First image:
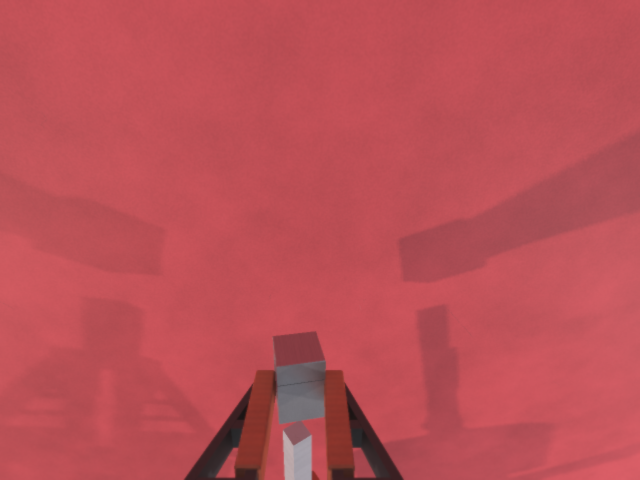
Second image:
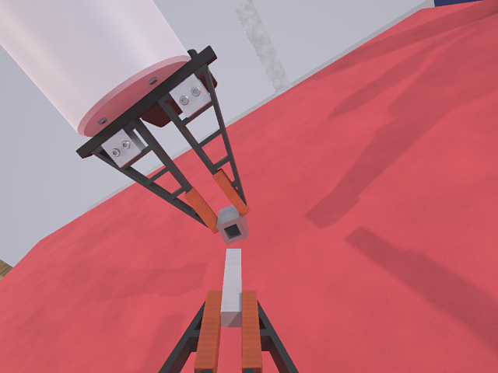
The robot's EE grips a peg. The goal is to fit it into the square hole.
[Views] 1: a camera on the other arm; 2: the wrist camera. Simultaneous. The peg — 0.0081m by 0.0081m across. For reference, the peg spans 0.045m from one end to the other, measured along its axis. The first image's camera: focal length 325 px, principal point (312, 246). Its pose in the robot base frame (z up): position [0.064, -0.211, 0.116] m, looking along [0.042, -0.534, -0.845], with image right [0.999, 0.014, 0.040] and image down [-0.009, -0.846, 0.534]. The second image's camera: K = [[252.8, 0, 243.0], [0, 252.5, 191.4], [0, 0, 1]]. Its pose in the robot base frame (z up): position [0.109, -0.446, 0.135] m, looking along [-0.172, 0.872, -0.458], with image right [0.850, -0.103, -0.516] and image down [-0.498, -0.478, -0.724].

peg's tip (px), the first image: (297, 432)
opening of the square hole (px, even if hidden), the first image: (298, 402)
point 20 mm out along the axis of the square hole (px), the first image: (299, 441)
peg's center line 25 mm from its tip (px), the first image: (297, 474)
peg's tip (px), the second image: (234, 254)
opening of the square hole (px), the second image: (232, 231)
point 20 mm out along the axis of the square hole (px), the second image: (231, 249)
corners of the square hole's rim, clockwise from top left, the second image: (223, 228), (236, 223), (241, 234), (229, 239)
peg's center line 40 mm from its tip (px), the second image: (231, 310)
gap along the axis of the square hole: 19.9 mm
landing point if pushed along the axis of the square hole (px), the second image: (234, 236)
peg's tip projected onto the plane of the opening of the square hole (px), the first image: (296, 393)
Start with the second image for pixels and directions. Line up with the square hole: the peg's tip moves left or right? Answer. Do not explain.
left
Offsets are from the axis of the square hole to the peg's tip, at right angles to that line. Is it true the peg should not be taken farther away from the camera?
Yes
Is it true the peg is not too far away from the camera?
No
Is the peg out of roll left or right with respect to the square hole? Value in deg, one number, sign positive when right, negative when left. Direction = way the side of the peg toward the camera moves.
22.9
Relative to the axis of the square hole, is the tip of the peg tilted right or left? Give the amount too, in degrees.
right, 0.3°
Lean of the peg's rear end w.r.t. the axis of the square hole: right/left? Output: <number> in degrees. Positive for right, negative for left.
-0.3
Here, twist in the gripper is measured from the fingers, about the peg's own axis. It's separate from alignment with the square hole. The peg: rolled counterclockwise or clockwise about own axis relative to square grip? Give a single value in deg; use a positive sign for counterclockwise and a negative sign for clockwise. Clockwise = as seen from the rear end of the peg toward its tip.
0.0
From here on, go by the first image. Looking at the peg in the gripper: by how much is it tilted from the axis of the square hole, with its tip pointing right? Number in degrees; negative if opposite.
-0.1
